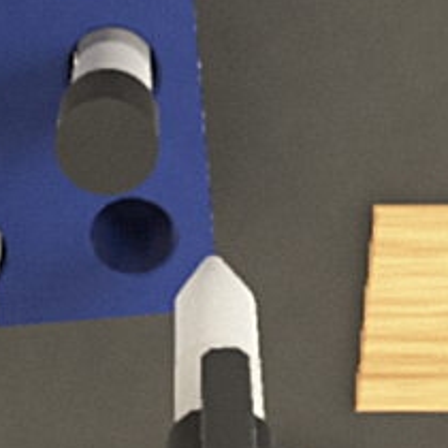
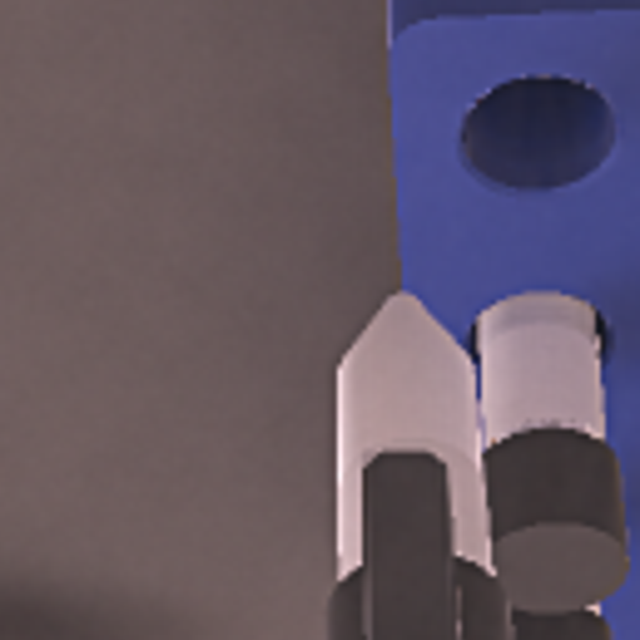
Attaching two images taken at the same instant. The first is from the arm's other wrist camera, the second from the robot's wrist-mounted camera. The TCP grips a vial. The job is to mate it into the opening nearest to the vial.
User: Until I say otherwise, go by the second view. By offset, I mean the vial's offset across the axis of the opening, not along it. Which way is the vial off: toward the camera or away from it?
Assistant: Away from the camera, 2.8 mm.
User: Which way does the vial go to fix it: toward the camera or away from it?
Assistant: Toward the camera, 2.8 mm.
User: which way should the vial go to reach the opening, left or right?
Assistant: right
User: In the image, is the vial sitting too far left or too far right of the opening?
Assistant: Left
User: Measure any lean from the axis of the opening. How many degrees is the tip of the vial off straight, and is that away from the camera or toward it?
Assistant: 9°, away from the camera
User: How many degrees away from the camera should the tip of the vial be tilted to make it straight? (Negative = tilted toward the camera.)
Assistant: -9°
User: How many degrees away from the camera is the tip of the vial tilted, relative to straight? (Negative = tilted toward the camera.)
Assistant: 9°
